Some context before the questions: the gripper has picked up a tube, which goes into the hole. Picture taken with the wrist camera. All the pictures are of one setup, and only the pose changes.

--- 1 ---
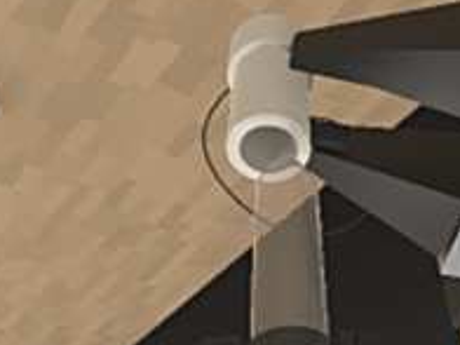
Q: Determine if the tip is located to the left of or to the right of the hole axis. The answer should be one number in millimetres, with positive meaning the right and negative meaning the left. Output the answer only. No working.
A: 4
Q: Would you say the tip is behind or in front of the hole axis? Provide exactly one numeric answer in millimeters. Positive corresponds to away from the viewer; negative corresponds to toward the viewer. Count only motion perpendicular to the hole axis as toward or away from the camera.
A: -2
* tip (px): (285,156)
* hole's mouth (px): (268,150)
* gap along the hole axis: 5 mm

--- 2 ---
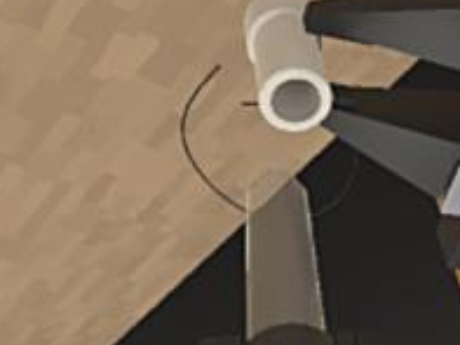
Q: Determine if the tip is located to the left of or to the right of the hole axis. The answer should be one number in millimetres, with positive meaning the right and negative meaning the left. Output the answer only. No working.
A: -7
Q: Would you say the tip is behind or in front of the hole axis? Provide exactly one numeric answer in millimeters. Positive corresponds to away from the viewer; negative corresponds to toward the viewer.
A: -3
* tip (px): (274,169)
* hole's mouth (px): (295,101)
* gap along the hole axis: 29 mm

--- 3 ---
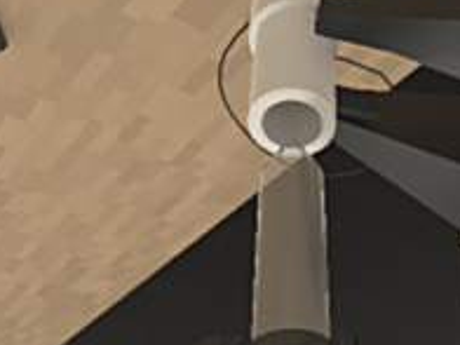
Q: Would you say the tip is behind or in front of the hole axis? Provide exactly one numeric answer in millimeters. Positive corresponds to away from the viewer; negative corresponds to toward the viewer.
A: 3
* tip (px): (291,143)
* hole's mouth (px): (292,124)
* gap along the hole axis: 2 mm

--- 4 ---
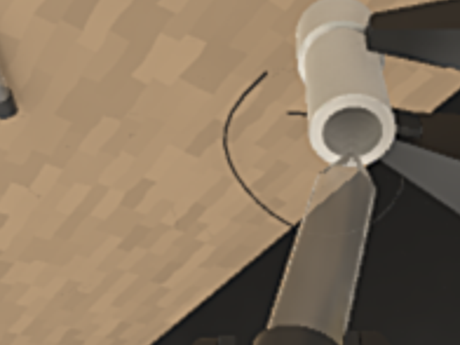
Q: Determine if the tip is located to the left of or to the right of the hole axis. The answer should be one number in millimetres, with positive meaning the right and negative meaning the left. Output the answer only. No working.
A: -1
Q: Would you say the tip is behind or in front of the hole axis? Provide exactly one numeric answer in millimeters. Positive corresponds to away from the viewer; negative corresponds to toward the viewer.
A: 4
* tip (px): (352,157)
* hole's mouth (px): (352,133)
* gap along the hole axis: 3 mm

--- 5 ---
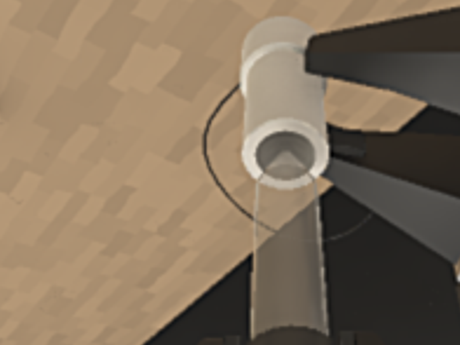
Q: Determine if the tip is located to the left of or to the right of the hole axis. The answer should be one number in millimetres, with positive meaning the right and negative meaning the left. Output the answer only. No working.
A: 0
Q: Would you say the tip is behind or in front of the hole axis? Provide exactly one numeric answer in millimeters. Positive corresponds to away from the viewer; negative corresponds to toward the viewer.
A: 0
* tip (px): (285,156)
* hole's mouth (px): (285,156)
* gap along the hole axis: 0 mm
